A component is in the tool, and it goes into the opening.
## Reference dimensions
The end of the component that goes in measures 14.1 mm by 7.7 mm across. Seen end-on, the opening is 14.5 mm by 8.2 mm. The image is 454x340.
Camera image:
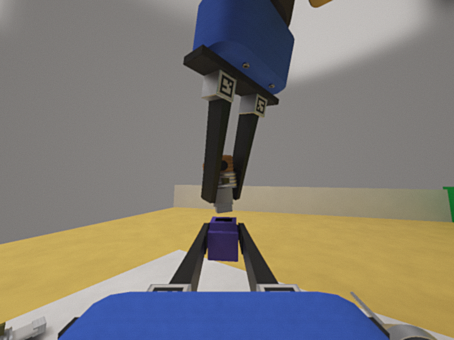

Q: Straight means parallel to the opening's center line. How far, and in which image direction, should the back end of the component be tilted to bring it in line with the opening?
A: 4° to the right
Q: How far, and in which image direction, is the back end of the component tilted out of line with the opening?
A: 4° to the left
